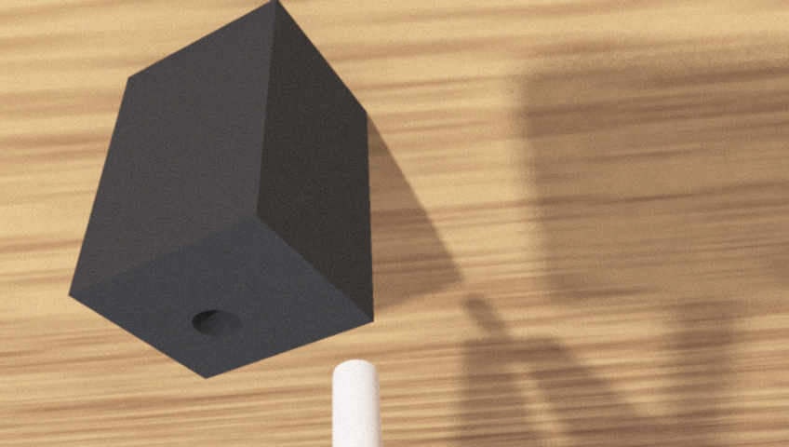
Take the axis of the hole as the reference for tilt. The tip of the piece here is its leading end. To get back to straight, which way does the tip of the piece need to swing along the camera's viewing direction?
Toward the camera

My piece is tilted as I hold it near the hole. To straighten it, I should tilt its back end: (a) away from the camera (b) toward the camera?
a

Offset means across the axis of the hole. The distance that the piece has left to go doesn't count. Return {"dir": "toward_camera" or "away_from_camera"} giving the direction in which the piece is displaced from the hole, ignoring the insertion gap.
{"dir": "toward_camera"}

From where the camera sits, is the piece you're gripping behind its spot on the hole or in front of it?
In front

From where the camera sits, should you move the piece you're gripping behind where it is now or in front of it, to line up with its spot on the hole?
Behind

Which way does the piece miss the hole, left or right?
right

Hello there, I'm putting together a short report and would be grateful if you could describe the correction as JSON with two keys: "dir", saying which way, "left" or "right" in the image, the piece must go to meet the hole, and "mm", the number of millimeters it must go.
{"dir": "left", "mm": 19.4}

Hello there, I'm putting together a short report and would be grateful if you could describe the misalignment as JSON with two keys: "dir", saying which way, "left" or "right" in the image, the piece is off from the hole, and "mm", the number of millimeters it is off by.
{"dir": "right", "mm": 19.4}
